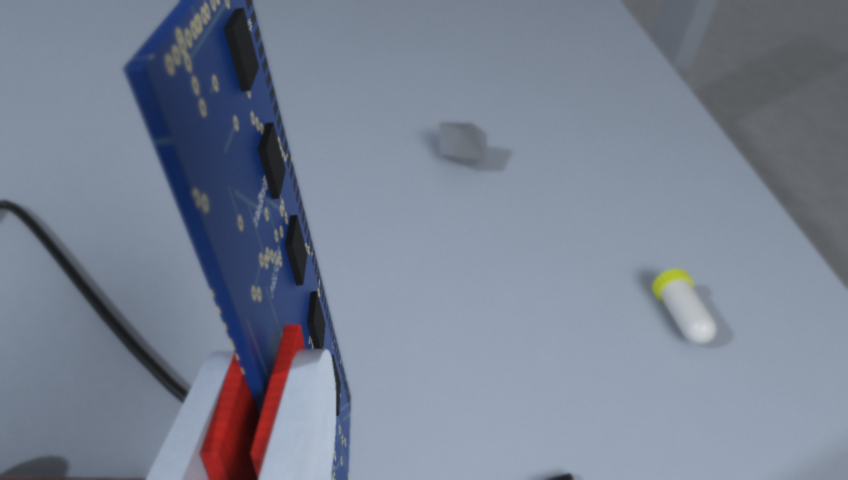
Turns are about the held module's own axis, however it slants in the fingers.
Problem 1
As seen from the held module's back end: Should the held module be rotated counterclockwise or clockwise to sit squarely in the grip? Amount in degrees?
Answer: clockwise, 4.4°
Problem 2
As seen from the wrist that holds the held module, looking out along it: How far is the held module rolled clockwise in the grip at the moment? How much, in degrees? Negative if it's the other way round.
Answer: -4.4
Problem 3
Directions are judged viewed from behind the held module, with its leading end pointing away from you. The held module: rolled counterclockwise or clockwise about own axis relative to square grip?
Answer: counterclockwise
